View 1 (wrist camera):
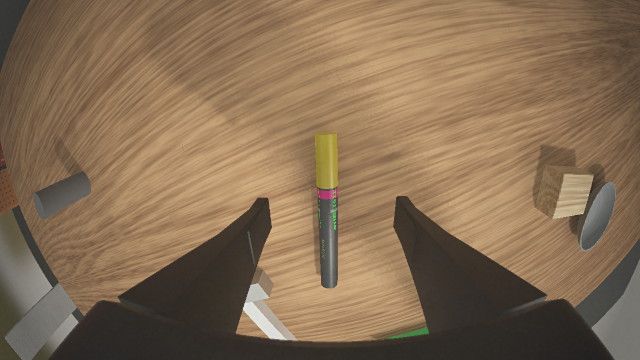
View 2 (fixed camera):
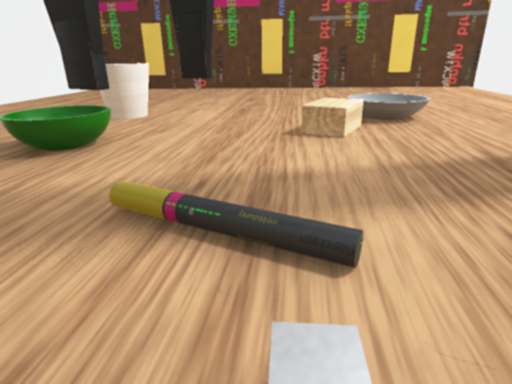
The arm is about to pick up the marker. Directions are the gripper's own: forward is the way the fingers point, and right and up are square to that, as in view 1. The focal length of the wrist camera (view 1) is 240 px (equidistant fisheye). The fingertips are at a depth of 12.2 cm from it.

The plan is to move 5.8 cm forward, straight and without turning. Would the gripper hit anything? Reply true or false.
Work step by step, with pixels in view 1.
Path of the gripper's tip: (332, 213) to (332, 178)
Height above the table: 7.2 cm to 1.4 cm
Nothing is in the way.
Answer: false

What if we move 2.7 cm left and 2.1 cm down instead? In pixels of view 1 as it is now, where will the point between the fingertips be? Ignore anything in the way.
(284, 246)

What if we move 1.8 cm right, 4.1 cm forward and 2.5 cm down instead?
(357, 219)

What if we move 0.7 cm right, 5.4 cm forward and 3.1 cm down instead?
(341, 217)

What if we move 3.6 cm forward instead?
(332, 189)

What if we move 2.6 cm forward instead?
(332, 194)

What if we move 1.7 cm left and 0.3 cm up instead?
(299, 209)

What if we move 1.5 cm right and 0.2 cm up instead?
(361, 209)

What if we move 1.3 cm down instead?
(332, 235)
